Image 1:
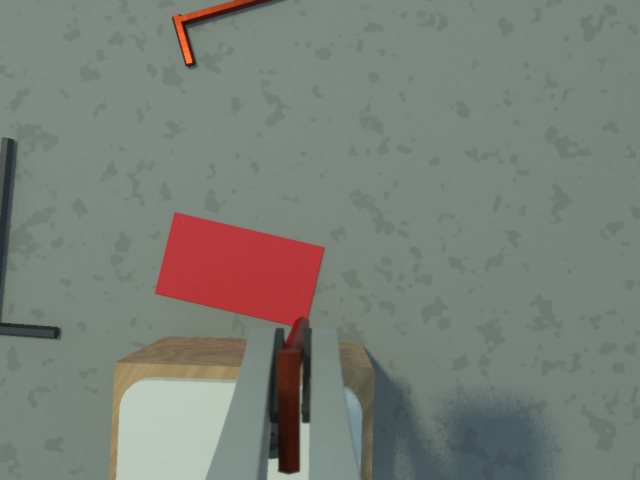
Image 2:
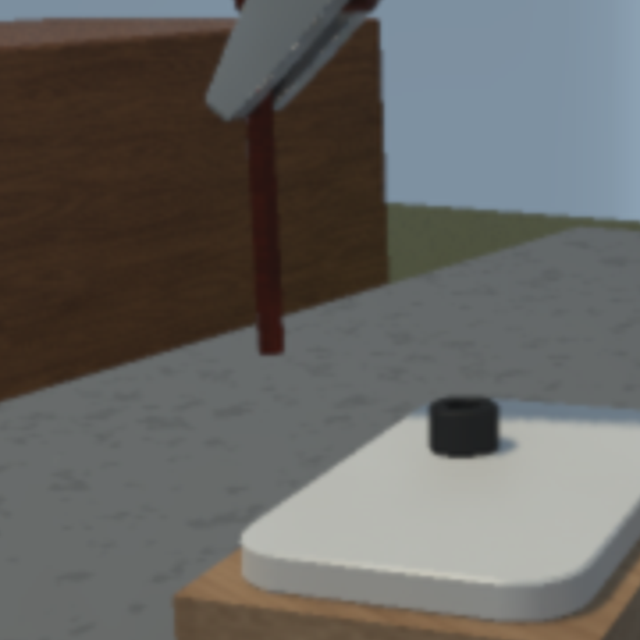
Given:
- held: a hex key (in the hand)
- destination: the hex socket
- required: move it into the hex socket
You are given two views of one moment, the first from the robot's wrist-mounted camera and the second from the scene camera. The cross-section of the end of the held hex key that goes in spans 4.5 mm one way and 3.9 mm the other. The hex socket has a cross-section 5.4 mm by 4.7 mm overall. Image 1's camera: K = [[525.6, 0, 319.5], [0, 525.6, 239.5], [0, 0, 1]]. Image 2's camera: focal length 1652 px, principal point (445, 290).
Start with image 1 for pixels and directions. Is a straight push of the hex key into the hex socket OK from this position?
No. Roll the hex key 2.0° clockwise, as seen from its rear end. Shift the hex key 8.9 mm left and 33.7 mm down in the image. Then push it straight in.
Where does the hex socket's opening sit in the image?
(271, 442)
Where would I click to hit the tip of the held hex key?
(302, 323)
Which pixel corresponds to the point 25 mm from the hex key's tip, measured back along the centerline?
(297, 338)
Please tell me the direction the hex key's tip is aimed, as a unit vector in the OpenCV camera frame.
[0.01, 0.03, 1.00]
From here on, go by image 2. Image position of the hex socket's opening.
(463, 404)
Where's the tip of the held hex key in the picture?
(271, 352)
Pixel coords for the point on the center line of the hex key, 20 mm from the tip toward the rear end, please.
(264, 222)
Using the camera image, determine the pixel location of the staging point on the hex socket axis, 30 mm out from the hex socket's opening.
(457, 192)
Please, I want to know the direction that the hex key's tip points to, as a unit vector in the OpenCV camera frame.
[0.03, 0.98, 0.21]
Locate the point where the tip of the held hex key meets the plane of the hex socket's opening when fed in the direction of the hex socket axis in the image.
(272, 374)
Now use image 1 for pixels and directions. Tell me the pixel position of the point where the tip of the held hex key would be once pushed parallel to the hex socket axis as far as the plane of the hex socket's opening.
(302, 322)
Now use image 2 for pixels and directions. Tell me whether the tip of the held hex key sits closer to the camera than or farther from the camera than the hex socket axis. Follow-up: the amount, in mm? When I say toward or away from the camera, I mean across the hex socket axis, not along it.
21.2 mm farther
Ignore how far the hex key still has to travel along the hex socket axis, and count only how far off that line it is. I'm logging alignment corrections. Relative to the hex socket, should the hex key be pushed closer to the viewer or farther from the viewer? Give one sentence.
It should be pushed closer to the viewer.
